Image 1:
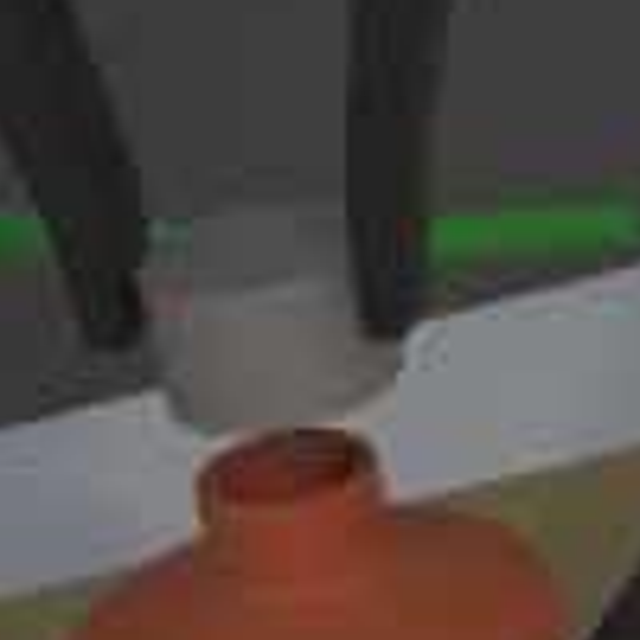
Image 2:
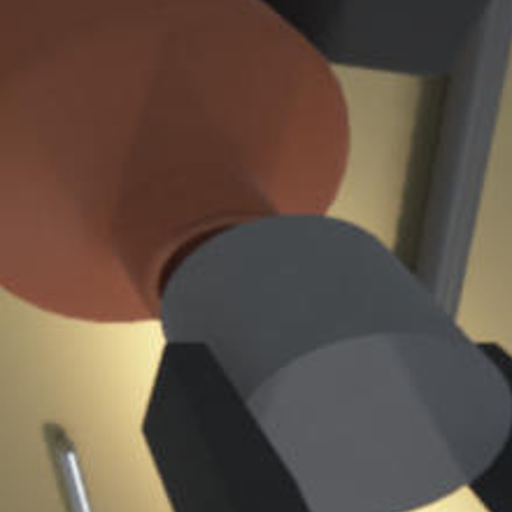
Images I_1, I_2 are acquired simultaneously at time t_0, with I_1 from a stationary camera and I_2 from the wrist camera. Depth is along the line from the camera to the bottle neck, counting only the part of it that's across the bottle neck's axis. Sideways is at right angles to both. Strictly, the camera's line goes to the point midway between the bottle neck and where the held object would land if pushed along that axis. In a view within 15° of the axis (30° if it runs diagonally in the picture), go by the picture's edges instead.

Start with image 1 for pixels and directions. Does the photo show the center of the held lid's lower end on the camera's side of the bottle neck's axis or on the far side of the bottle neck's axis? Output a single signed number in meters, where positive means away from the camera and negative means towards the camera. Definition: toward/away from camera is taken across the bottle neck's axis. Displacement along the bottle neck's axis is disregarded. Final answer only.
0.0036
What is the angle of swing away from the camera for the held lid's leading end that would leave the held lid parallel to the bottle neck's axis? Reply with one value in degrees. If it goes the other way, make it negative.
1.3
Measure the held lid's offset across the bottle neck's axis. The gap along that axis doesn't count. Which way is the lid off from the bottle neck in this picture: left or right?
right
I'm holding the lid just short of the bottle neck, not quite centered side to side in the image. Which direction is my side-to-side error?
Rightward.
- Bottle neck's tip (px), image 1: (285, 467)
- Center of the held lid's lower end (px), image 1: (287, 385)
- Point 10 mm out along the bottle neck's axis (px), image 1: (271, 385)
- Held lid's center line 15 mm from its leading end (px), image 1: (258, 260)
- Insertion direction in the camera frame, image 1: [0.06, 0.91, 0.40]
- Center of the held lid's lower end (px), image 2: (276, 303)
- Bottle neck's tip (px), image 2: (225, 277)
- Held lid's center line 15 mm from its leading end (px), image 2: (359, 418)
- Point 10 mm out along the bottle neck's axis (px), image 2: (274, 343)
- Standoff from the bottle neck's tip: 0.0081 m
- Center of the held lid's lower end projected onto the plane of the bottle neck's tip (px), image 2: (236, 251)
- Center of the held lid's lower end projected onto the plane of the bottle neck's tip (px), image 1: (299, 451)
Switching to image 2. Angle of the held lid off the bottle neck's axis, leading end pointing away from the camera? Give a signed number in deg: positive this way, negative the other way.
2.3
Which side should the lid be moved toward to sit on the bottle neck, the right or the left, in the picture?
left
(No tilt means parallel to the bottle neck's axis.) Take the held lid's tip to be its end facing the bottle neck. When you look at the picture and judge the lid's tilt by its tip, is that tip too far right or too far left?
The tip is too far right.
